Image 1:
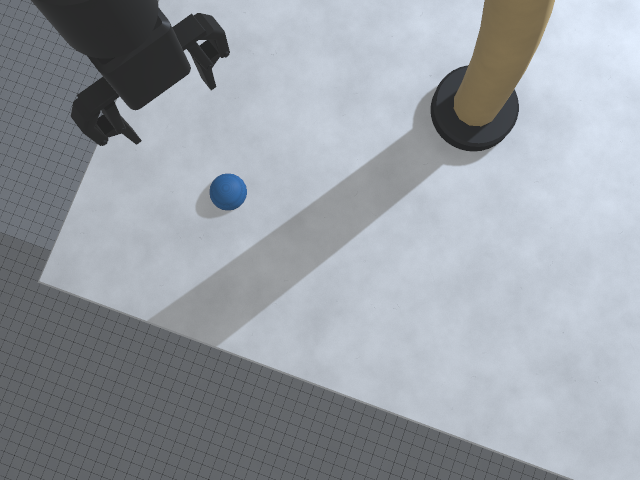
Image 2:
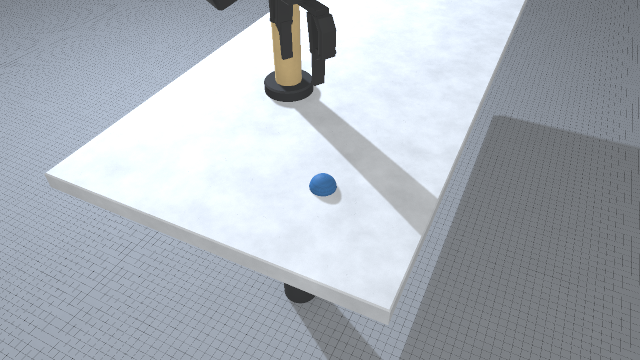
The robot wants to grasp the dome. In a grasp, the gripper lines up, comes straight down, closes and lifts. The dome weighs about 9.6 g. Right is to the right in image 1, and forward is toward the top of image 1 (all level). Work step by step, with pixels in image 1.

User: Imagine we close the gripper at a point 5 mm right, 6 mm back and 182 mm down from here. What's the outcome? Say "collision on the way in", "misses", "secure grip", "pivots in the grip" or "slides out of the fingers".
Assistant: Open fingertips: (190, 194) and (240, 157)
Their height above the table: 11 mm
Way in: clear.
The fingers overlap it by 5 mm from their tips.
They meet a corner or a slope.
That's too steep for friction to hold.
Answer: slides out of the fingers
